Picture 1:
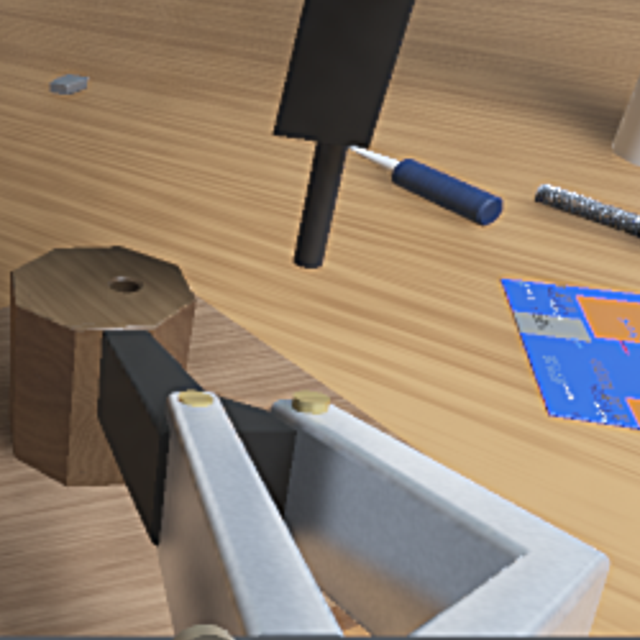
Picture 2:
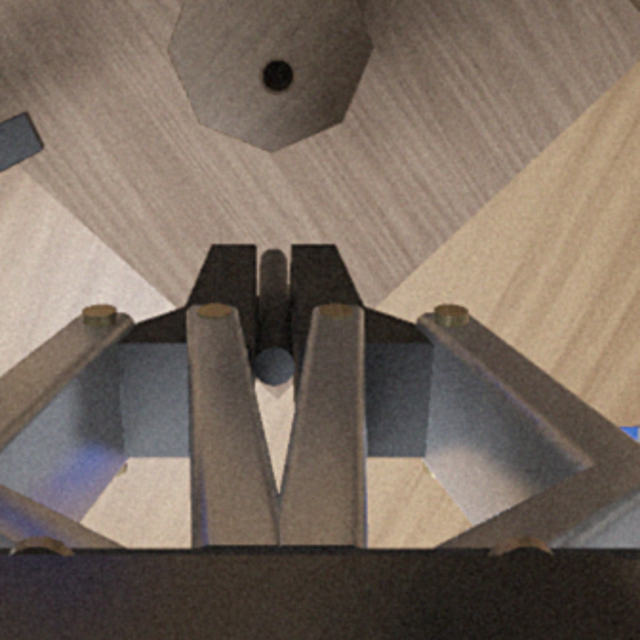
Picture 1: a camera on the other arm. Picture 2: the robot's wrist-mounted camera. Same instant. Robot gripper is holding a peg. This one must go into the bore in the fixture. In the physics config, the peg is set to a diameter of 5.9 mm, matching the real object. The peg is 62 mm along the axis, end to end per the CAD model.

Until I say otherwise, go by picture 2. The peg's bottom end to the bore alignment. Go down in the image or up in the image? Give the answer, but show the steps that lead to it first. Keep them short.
Tip at x=273, y=261, bore at x=278, y=75
Gap along the axis ≈ 12.1 mm
Pushed straight in, it lands at x=274, y=247
Its miss has a component of 171.7 px down in the image
Scale that way ≈ 4.55 px/mm
Offset = 171.7 / 4.55 = 37.7 mm
=> Up
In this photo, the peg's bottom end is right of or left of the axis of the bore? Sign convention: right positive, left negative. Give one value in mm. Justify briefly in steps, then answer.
Tip at x=273, y=261, bore at x=278, y=75
Gap along the axis ≈ 12.1 mm
Pushed straight in, it lands at x=274, y=247
Its miss has a component of 3.3 px left
Scale that way ≈ 4.55 px/mm
Offset = 3.3 / 4.55 = 0.7 mm
=> -0.7
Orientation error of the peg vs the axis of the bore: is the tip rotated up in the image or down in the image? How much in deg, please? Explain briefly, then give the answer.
Tip at x=273, y=261
50 mm back along its center line: x=273, y=339
If it were straight, that would be at x=269, y=343
The difference has a component of 4.0 px up in the image
At about 5.96 px/mm, that's 4.0 / 5.96 = 0.7 mm
Its rear end leans asin(0.7 / 50) = 1° that way, so its tip points down in the image
=> Down, 1°
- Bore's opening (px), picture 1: x=125, y=284
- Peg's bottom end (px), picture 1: x=307, y=262
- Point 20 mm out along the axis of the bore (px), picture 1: x=133, y=203
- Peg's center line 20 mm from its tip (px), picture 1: x=326, y=169
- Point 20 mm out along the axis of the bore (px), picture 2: x=277, y=81
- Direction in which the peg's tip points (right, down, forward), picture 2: [0.01, -0.29, 0.96]
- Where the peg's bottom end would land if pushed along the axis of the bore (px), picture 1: x=296, y=312
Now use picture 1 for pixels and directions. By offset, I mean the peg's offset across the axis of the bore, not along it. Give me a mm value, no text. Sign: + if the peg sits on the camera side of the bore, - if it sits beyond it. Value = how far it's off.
3.9
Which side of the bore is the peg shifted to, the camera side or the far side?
The camera side, 3.9 mm.
